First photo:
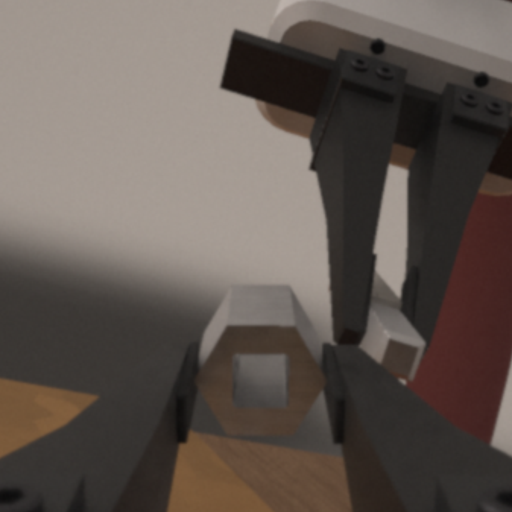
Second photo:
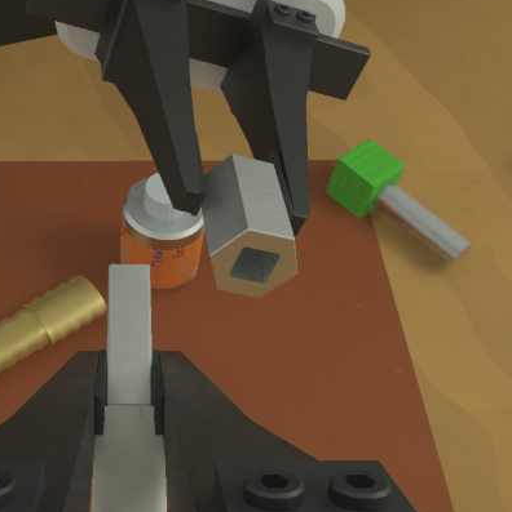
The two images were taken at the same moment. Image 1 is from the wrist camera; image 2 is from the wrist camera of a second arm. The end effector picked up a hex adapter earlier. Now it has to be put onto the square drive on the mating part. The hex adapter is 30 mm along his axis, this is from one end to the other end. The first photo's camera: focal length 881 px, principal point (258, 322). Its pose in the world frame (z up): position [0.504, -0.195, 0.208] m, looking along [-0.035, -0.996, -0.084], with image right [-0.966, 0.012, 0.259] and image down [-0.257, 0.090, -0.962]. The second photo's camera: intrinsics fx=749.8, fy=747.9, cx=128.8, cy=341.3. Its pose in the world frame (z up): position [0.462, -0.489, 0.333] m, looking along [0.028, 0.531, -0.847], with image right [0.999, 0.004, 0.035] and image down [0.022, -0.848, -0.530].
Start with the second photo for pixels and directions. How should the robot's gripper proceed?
Tilt the hex adapter's rear end 2° right and 4° to the near side, pivoting on its leading end. Roll it 17° clockwise, as seen from its rear end. Shift the hex adapter 30 mm left and 6 mm to the near side. Then slide it straight on.
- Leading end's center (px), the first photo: (260, 332)
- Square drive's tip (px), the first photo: (399, 357)
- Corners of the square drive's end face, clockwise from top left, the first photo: (387, 335), (422, 345), (410, 379), (375, 369)
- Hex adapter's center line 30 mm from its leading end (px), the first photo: (260, 380)
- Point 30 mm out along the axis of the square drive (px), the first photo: (422, 395)
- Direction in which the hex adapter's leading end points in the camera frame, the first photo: [0.00, -0.27, 0.96]
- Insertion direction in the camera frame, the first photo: [0.02, -0.19, 0.98]
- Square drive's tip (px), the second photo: (129, 274)
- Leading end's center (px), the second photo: (254, 265)
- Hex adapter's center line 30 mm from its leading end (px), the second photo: (237, 190)
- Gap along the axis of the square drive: 5 mm
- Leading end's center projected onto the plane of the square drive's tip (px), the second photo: (256, 281)
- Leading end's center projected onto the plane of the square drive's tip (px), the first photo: (261, 327)
